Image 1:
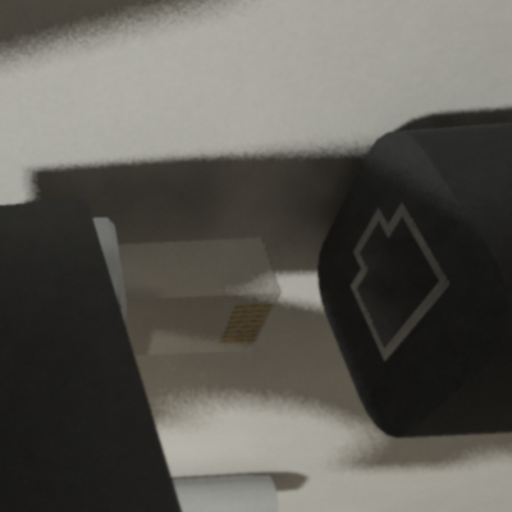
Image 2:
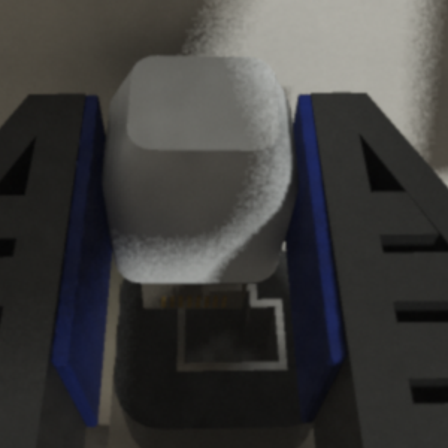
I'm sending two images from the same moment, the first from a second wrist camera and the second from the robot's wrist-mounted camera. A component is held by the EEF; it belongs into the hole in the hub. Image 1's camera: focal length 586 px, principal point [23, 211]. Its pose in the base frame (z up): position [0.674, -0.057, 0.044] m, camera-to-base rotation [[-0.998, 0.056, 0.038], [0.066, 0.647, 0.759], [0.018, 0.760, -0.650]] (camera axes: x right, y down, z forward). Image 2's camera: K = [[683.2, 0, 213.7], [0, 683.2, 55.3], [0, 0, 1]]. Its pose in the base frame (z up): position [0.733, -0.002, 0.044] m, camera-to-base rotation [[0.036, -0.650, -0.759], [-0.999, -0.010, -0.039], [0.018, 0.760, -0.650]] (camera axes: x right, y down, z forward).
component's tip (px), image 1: [258, 295]
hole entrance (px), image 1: [393, 285]
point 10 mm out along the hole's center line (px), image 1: [286, 291]
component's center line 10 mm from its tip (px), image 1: [162, 300]
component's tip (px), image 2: [193, 281]
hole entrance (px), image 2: [231, 334]
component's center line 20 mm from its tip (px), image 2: [197, 200]
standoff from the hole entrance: 10.9 mm
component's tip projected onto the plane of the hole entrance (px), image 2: [194, 314]
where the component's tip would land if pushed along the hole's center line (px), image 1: [364, 289]
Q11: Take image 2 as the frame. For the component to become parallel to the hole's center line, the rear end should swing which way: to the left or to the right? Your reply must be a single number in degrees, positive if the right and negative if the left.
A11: -1.7
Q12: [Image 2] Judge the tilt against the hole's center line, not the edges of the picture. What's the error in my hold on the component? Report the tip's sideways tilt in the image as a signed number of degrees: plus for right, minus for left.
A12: -1.7°
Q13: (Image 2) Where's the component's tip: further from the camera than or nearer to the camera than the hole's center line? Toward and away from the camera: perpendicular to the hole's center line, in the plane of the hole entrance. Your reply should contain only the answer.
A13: further
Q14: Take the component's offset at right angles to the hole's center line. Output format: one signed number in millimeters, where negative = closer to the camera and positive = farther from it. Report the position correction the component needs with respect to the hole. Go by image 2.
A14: -2.4
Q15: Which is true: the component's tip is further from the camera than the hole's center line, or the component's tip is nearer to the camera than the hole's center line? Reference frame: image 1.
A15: further
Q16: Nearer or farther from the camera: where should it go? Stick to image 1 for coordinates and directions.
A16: nearer
